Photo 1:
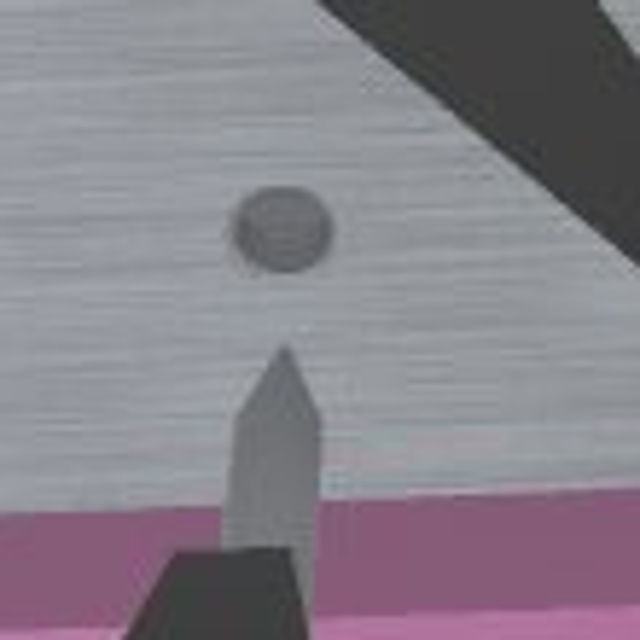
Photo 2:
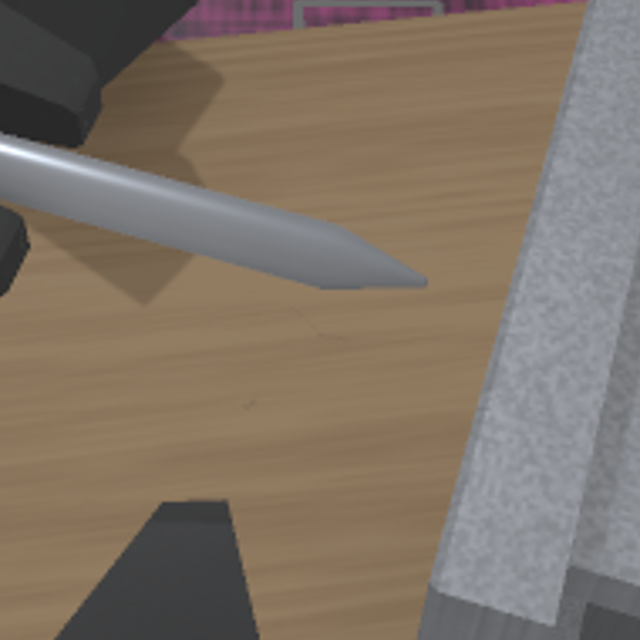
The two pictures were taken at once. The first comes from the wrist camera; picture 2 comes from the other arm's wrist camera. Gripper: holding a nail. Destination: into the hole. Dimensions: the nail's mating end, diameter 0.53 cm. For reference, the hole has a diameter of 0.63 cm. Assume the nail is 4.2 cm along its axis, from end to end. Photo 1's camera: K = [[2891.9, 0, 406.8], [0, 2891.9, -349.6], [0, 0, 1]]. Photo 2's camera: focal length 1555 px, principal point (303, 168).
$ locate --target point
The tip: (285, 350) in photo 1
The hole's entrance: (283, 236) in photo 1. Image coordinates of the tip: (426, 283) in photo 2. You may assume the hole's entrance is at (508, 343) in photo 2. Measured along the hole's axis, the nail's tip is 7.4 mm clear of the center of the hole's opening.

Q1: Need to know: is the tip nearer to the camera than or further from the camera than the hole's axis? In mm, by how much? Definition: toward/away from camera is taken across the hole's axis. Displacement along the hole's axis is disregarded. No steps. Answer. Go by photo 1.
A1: Further, 3 mm
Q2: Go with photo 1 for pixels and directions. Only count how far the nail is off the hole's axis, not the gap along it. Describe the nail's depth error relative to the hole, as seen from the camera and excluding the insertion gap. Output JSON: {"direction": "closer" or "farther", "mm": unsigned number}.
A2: {"direction": "farther", "mm": 3}
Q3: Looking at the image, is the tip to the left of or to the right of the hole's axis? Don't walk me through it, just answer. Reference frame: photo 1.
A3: Right
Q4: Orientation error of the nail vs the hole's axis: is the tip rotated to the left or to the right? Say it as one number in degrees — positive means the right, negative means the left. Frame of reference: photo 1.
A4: -0.1
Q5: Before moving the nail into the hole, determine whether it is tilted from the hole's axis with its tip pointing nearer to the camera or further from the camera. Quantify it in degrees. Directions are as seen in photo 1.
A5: Nearer, 0.4°
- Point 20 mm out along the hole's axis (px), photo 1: (265, 426)
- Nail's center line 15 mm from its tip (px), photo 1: (271, 505)
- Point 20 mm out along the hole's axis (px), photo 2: (262, 275)
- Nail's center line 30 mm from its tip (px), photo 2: (75, 186)
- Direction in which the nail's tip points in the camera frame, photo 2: [0.95, 0.25, -0.17]
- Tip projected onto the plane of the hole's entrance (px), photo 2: (517, 308)
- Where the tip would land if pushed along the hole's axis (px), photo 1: (291, 284)
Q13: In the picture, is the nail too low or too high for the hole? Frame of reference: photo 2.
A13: It's too high in the picture.
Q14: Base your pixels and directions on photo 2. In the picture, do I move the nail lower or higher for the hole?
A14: Move it lower in the picture.
